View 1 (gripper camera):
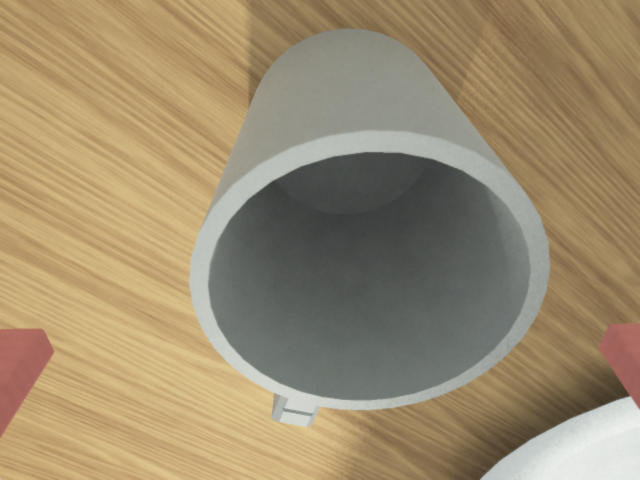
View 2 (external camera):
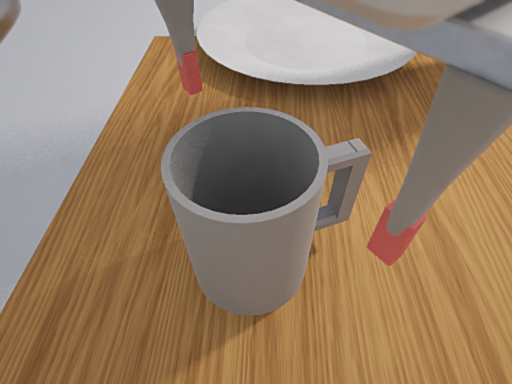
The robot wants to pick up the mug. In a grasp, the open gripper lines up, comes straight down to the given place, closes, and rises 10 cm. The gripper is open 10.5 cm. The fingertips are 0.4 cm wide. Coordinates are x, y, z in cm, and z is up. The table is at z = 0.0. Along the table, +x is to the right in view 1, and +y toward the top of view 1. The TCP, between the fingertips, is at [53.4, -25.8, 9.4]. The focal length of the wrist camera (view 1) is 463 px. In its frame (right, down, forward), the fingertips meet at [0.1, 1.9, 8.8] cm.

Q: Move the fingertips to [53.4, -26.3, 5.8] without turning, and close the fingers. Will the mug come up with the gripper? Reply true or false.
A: true

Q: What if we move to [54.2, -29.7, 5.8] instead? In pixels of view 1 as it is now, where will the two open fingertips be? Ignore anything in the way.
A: [176, 344] and [525, 341]

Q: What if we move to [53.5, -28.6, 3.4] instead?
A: [168, 266] and [484, 263]
